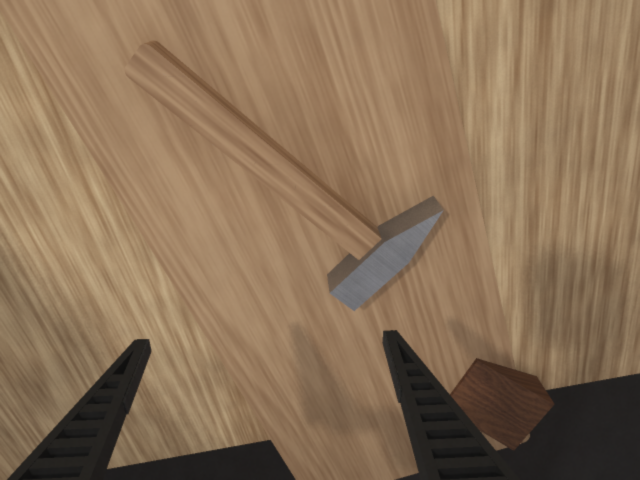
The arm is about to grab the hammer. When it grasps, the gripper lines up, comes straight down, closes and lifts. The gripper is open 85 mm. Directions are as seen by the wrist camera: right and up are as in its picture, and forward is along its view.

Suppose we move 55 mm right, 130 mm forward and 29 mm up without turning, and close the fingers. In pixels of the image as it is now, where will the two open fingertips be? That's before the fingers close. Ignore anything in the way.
(309, 254) and (440, 251)

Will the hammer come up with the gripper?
Yes

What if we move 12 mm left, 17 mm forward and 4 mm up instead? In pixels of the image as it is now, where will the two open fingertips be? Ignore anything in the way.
(135, 324) and (347, 317)

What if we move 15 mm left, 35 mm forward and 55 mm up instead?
(144, 201) and (337, 198)
